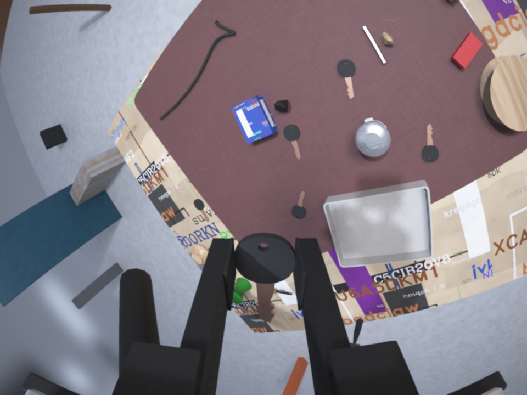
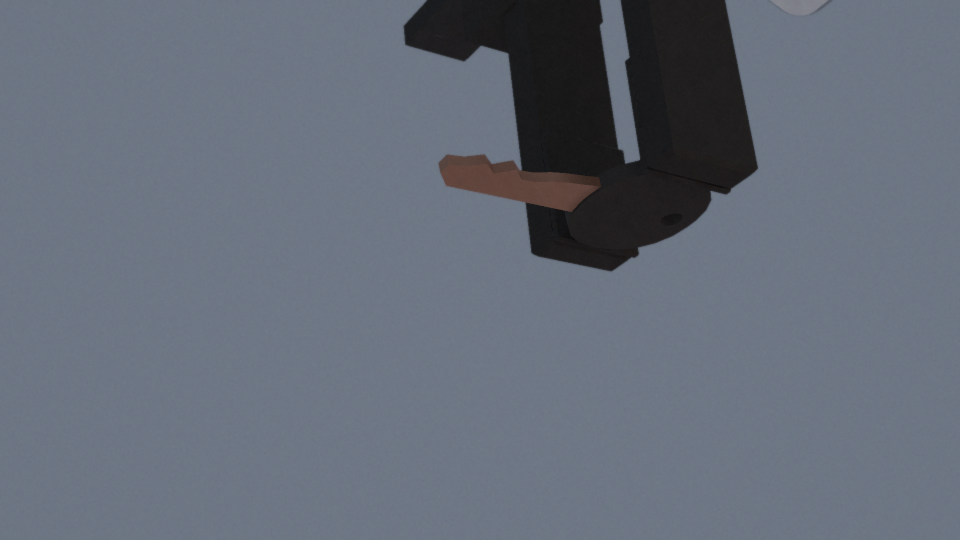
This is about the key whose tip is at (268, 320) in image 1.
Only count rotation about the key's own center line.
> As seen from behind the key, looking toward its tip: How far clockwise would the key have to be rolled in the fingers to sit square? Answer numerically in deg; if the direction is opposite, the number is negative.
-5
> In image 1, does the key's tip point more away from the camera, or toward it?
Away
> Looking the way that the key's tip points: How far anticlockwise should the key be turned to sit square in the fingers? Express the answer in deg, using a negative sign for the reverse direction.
5
